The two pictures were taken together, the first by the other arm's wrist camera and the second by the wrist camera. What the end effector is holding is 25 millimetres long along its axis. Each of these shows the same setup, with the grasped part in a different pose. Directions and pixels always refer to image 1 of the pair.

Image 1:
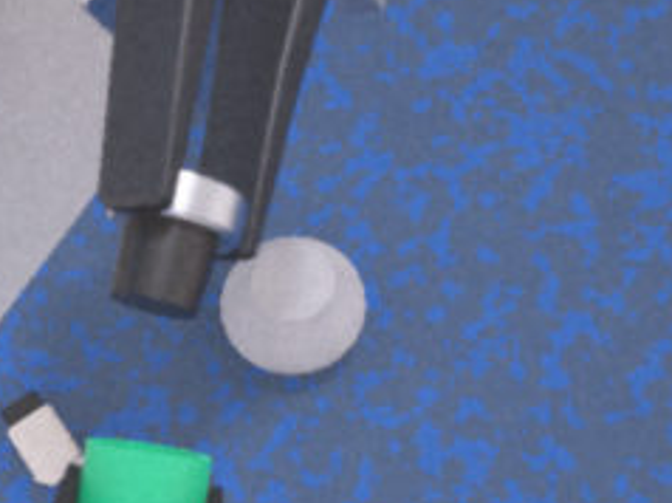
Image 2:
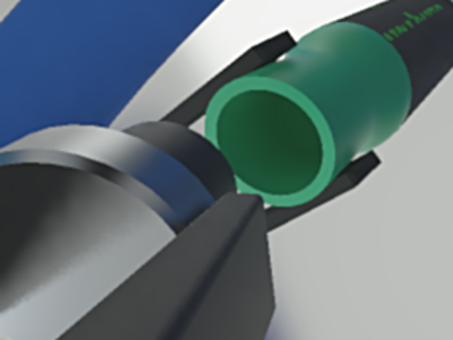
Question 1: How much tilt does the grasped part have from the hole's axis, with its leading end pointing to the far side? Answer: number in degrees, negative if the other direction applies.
-7

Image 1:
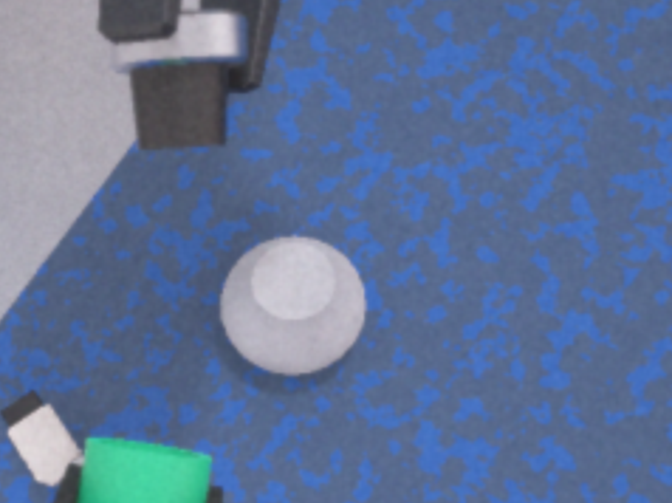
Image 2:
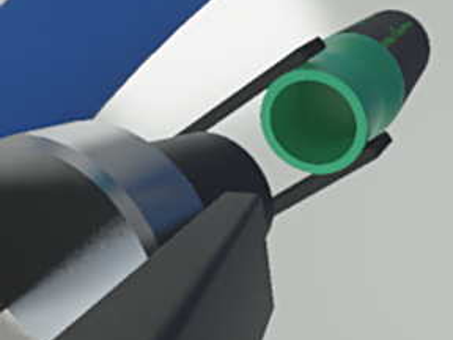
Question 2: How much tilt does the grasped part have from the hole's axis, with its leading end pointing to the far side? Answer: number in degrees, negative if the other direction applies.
+14

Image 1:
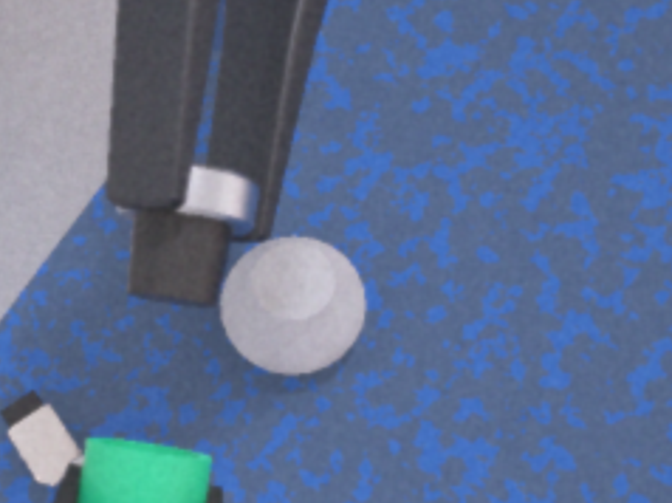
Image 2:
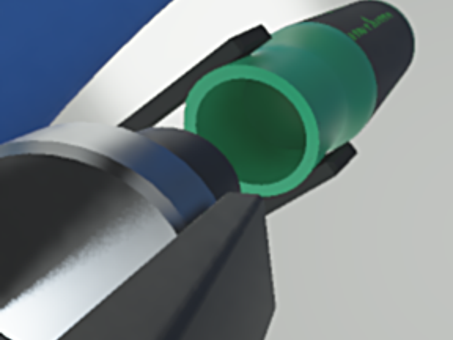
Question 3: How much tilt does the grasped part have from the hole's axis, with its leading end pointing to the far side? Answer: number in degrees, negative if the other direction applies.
0

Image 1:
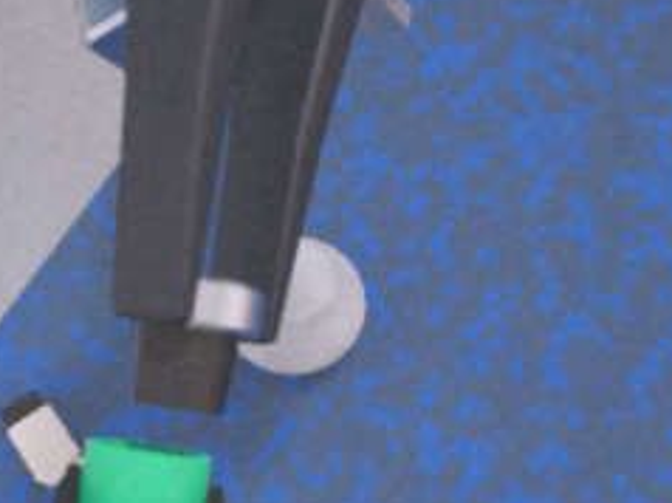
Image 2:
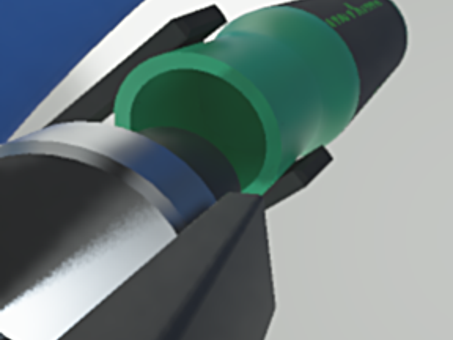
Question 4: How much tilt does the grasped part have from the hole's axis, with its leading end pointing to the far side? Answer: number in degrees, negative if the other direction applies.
0

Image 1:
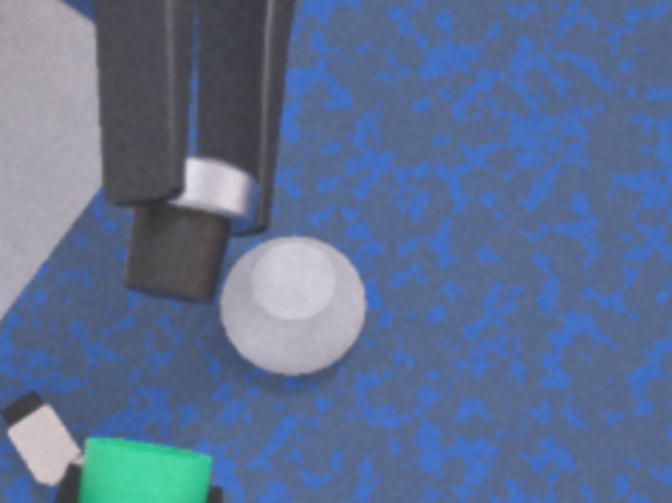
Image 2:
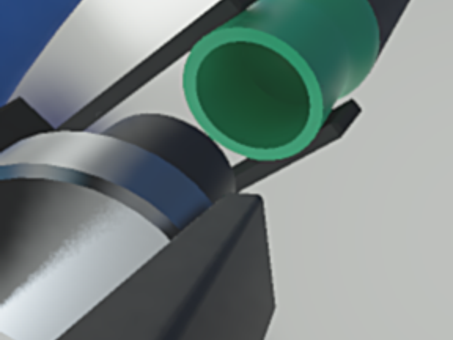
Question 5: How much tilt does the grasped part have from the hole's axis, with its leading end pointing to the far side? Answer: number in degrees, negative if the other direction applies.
-1
